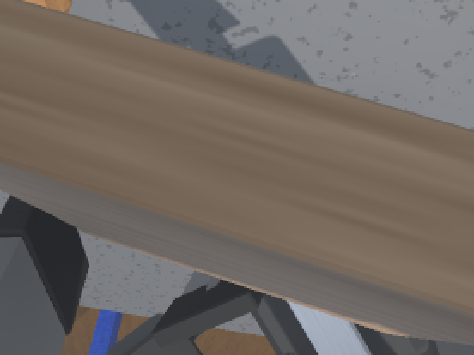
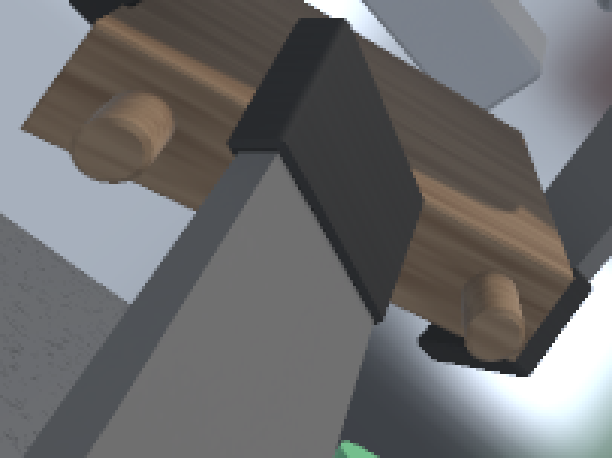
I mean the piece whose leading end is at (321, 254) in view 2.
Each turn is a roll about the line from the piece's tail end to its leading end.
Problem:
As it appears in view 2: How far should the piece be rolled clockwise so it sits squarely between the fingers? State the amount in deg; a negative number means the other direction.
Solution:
19

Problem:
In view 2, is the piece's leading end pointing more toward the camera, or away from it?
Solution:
toward
